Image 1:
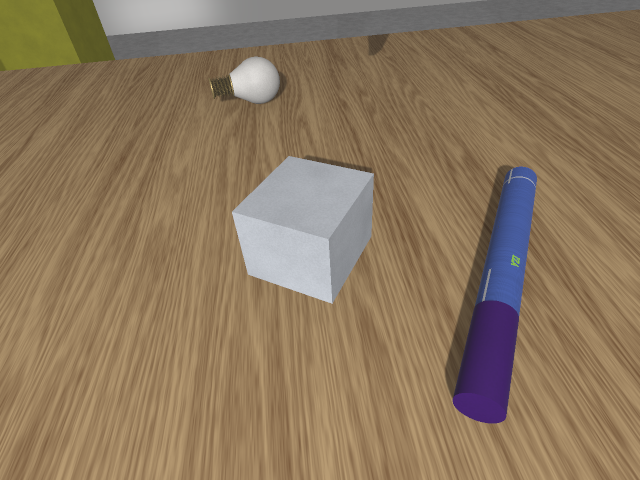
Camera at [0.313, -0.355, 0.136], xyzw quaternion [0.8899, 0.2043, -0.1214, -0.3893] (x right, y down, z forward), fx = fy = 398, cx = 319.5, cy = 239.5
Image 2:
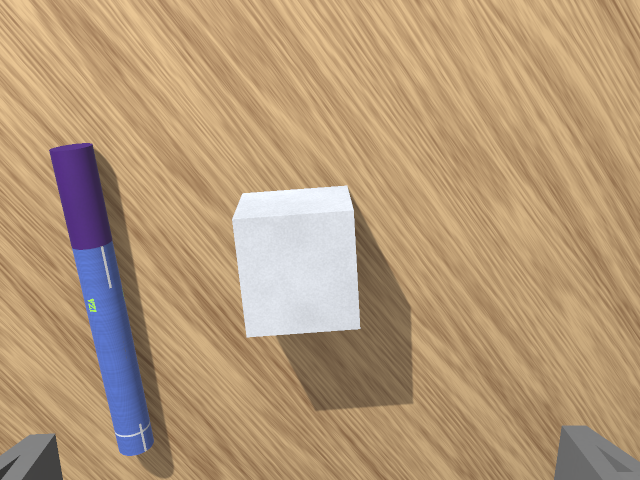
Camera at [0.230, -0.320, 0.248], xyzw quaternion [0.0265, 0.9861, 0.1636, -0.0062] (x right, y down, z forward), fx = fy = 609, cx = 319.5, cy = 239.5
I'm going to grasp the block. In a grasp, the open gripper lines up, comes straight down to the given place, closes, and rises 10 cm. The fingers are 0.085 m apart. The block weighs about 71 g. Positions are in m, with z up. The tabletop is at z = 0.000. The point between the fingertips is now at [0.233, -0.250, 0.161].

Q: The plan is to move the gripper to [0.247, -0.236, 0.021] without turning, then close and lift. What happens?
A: It's held firmly, and lifts cleanly.

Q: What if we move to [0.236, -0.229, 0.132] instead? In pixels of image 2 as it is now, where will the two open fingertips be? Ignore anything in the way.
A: [114, 458] and [485, 452]

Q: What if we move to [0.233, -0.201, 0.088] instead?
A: [180, 438] and [453, 434]

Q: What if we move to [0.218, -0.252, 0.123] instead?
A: [187, 346] and [555, 341]
